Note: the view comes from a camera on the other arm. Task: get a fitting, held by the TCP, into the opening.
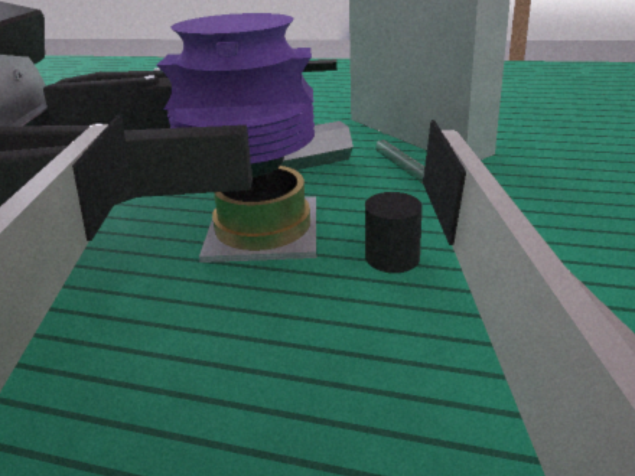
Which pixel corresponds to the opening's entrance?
(258, 183)
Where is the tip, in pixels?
(247, 163)
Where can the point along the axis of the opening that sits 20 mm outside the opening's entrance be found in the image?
(254, 140)
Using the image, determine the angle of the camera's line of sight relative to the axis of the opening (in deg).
64°
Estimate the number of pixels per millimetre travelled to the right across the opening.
2.3
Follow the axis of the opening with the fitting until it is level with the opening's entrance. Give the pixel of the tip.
(250, 186)
